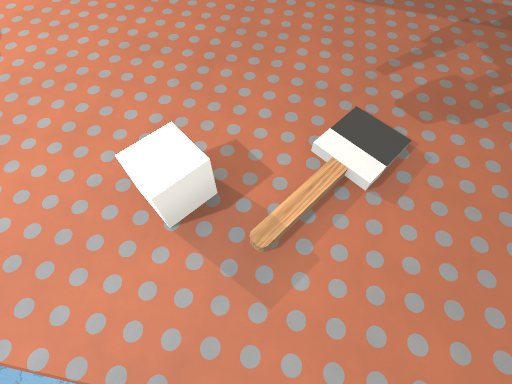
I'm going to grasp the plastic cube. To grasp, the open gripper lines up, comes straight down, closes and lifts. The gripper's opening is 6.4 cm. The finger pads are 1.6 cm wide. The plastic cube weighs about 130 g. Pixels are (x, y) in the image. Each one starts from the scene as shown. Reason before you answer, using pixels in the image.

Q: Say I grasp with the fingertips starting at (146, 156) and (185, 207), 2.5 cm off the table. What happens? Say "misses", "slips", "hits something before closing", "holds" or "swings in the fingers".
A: Way in: clear.
The fingers overlap it by 2.7 cm from their tips.
Width at the pads: 5.2 cm
Once gripped, the pads press on it head-on.
Weight: about 130 g
Center of mass: (170, 175), 0.6 cm horizontally from the middle of where it's gripped
The pads can hold that.
Answer: holds

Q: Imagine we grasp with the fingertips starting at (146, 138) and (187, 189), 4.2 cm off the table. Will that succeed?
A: Way in: clear.
The fingers overlap it by 1.0 cm from their tips.
Width at the pads: 5.2 cm
Once gripped, the pads press on it head-on.
Weight: about 130 g
Center of mass: (170, 175), 0.1 cm horizontally from the middle of where it's gripped
The pads can hold that.
Answer: Yes

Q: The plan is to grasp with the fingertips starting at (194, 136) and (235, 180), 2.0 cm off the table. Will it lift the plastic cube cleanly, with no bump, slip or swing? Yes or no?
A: Way in: clear.
Between the pads: nothing. They close 0.6 cm to the side of it.
Answer: No

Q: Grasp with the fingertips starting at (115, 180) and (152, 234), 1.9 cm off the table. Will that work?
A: Way in: clear.
Between the pads: nothing. They close 0.3 cm to the side of it.
Answer: No.

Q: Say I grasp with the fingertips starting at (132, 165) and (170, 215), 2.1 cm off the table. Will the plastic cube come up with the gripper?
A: Way in: clear.
The fingers overlap it by 3.1 cm from their tips.
Width at the pads: 5.2 cm
Once gripped, the pads press on it head-on.
Weight: about 130 g
Center of mass: (170, 175), 2.2 cm horizontally from the middle of where it's gripped
The pads can hold that.
Answer: Yes
